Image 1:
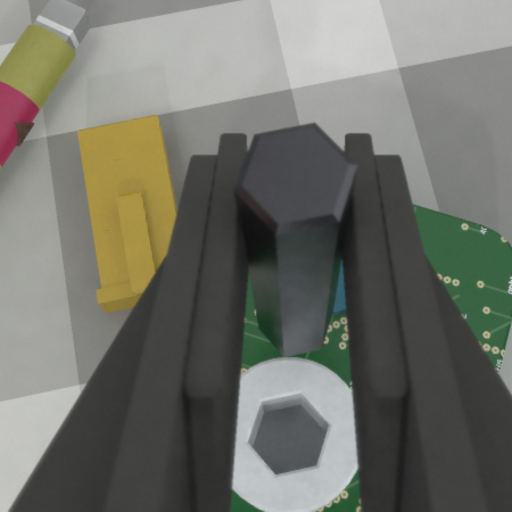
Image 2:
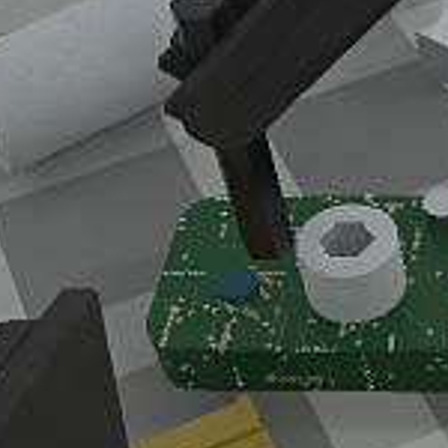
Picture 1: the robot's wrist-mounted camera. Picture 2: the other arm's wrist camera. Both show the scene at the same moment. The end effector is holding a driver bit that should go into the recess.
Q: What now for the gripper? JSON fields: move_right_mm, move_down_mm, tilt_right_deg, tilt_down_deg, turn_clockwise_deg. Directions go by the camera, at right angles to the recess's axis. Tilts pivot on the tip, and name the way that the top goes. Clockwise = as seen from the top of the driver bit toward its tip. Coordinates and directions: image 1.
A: {"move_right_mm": -0.8, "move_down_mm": 12.4, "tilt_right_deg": 0, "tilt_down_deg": 0, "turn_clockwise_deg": 0}

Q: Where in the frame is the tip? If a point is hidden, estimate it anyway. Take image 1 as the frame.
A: (295, 322)

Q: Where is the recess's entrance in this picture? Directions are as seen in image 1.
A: (288, 433)

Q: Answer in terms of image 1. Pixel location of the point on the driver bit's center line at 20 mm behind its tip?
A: (295, 278)

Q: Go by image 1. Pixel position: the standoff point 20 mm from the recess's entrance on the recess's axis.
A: (287, 411)

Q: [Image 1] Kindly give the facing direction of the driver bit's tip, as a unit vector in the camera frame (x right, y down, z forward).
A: [0.00, 0.36, 0.93]

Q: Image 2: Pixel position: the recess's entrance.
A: (346, 238)

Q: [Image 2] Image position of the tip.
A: (269, 245)

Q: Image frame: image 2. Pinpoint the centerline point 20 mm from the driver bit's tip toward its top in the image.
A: (243, 154)

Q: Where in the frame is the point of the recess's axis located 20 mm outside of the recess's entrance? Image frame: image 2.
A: (325, 148)

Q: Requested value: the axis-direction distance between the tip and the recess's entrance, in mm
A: 1.4

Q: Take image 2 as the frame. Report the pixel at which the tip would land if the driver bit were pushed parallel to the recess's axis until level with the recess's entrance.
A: (271, 251)

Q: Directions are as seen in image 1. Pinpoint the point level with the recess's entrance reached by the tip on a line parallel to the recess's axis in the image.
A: (295, 324)
